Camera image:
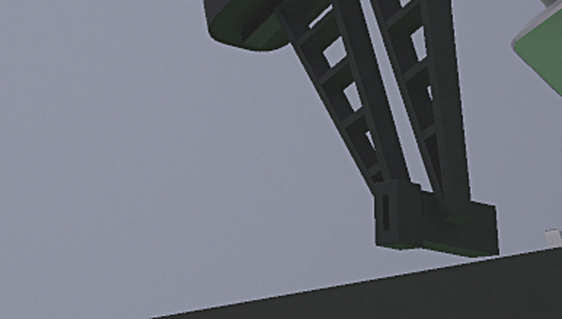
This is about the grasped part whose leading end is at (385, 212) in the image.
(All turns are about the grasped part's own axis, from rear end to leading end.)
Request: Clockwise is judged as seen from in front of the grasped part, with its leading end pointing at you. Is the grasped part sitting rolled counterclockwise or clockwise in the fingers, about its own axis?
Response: Clockwise
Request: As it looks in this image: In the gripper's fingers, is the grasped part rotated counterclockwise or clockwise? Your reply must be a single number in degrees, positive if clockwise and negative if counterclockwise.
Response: 18
